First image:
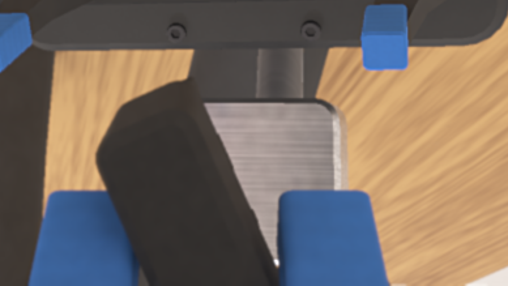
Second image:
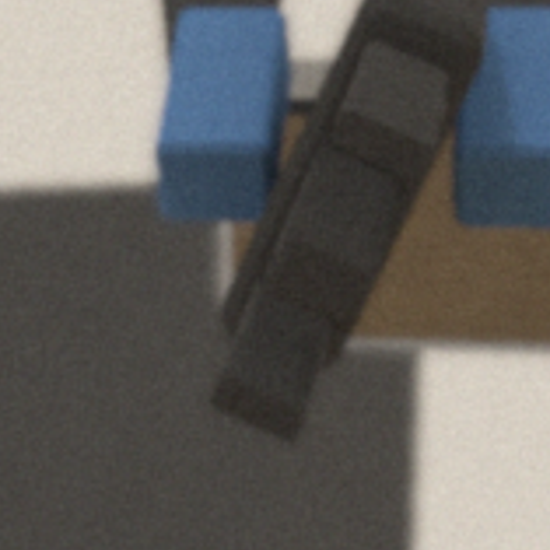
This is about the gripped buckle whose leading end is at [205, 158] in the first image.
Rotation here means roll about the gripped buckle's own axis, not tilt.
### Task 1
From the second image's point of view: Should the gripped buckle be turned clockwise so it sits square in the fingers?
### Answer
No
